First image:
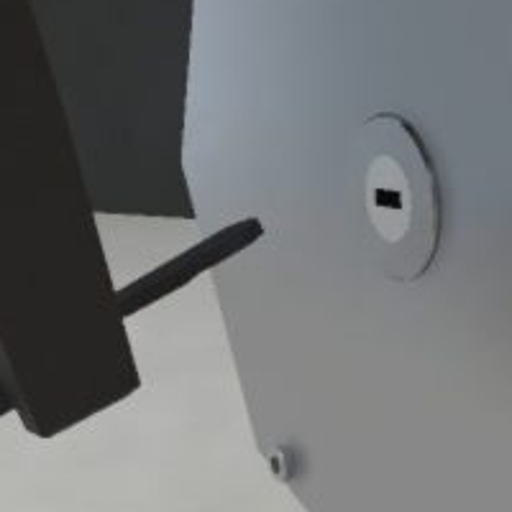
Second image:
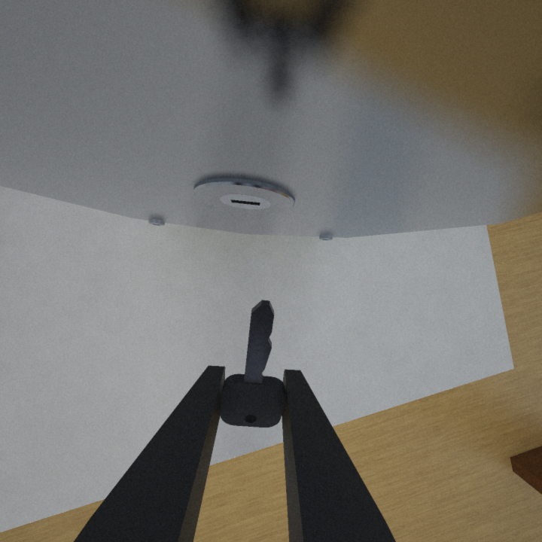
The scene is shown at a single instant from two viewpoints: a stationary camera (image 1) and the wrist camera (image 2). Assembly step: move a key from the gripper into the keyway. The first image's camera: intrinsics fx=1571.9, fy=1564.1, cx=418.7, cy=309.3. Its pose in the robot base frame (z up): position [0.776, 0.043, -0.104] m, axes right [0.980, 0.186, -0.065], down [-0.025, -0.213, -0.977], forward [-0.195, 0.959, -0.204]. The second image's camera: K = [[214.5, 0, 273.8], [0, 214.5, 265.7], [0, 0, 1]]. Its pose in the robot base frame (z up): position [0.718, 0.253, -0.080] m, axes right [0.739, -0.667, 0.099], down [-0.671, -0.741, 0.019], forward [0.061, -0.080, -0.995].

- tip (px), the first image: (257, 224)
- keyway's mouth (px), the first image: (388, 198)
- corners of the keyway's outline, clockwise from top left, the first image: (374, 187), (400, 191), (402, 209), (376, 205)
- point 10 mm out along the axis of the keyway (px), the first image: (328, 207)
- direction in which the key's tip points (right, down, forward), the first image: [0.77, -0.50, 0.39]
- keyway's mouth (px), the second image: (245, 202)
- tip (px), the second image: (265, 302)
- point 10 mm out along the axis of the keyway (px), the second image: (242, 242)
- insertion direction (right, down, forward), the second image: [0.08, -1.00, -0.01]
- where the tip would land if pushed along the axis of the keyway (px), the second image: (273, 205)
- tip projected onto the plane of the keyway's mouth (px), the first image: (413, 201)

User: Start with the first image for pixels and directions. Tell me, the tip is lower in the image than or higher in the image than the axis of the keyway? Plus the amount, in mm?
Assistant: lower, 1 mm

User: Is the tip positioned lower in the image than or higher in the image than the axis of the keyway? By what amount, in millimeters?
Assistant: lower, 1 mm

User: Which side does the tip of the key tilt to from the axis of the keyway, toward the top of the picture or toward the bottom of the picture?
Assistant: up

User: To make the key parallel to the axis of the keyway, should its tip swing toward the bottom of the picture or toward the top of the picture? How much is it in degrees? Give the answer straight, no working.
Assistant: down, 21°

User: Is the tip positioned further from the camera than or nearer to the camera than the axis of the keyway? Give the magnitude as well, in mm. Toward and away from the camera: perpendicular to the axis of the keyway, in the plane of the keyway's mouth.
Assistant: nearer, 7 mm

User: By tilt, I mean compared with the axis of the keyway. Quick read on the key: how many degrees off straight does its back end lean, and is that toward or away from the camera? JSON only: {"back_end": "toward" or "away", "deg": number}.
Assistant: {"back_end": "away", "deg": 5}
